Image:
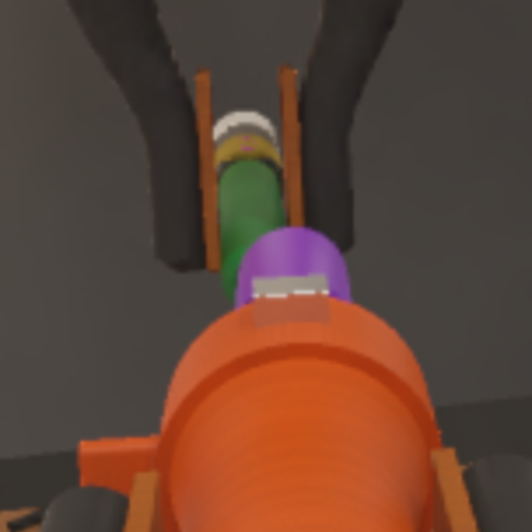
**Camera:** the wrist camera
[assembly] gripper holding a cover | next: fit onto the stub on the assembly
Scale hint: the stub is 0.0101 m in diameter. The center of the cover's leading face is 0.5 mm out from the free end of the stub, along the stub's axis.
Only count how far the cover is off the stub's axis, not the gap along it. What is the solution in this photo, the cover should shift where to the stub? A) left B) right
A

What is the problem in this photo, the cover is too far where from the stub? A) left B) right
B
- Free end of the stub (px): (258, 281)
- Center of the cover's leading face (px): (292, 279)
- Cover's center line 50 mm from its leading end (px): (299, 437)
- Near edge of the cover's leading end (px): (285, 227)
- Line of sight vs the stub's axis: 19°
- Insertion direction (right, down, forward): [-0.14, -0.21, 0.97]
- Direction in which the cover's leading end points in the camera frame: [-0.09, -0.20, 0.98]
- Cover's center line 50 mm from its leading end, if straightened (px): (322, 441)
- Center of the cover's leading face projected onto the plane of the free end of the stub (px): (292, 277)
